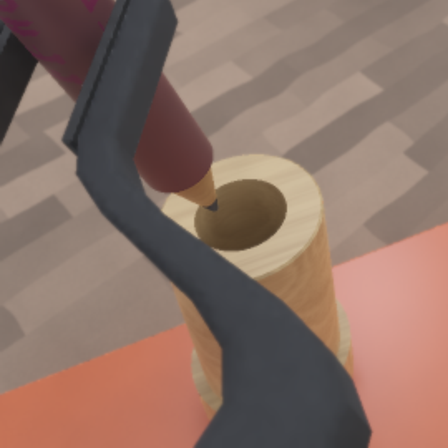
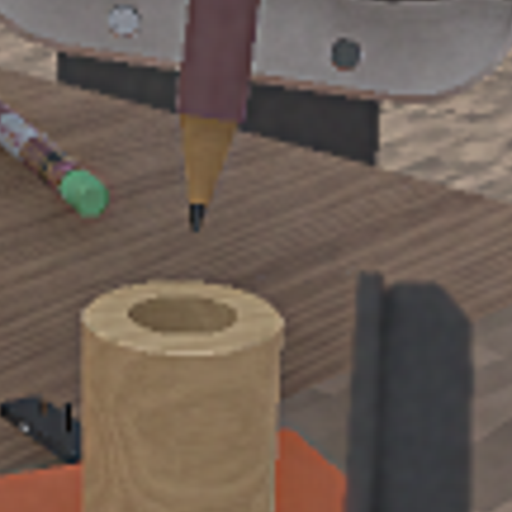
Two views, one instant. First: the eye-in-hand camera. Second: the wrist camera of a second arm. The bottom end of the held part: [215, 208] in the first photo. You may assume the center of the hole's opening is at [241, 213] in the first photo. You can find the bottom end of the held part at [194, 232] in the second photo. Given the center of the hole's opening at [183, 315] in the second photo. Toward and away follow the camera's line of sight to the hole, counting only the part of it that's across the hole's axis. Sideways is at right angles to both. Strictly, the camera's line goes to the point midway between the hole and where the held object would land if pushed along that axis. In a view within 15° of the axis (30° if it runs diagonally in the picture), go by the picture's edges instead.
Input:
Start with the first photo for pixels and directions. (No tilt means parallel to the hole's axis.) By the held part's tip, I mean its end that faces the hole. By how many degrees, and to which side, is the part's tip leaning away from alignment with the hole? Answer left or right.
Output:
10 degrees, right
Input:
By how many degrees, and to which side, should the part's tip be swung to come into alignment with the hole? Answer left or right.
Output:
10 degrees, left
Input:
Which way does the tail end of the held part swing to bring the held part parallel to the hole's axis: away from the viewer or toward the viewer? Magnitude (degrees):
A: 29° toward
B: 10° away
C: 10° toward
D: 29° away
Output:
B
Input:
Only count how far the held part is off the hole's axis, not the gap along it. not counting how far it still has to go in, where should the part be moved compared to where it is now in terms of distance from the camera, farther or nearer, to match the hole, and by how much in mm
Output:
farther, 5 mm
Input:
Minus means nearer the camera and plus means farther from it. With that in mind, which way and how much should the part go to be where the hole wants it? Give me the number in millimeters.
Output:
+5 mm
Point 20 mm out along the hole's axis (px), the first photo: [220, 128]
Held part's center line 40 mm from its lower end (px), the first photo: [93, 52]
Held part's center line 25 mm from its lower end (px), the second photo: [219, 39]
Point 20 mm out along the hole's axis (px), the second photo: [186, 166]
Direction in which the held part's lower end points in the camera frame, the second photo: [-0.15, 0.97, 0.17]
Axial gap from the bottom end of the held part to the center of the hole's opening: 9 mm
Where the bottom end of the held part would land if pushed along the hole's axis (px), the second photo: [193, 298]
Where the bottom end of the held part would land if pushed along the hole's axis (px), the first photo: [225, 246]
